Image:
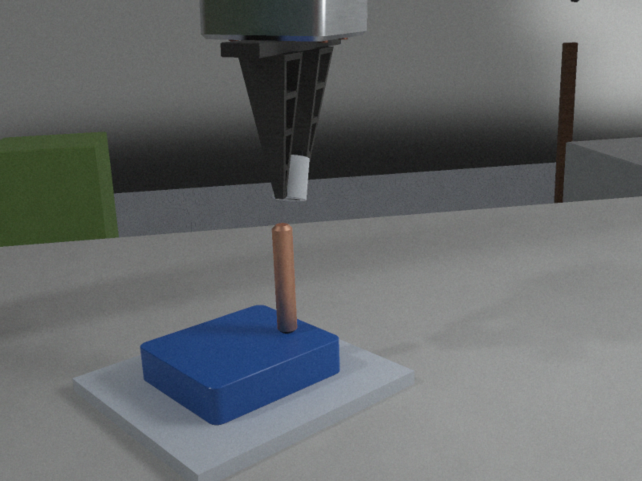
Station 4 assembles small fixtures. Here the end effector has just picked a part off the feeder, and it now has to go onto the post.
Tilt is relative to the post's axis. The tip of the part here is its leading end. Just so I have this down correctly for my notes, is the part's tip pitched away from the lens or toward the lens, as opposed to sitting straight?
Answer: Toward
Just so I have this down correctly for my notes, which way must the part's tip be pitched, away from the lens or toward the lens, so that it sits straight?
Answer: Away
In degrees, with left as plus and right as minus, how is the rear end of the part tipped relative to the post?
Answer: -7°
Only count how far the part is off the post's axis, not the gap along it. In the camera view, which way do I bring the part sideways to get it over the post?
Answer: To the left
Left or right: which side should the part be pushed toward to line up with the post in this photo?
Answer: left
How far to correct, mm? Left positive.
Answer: 4.6 mm
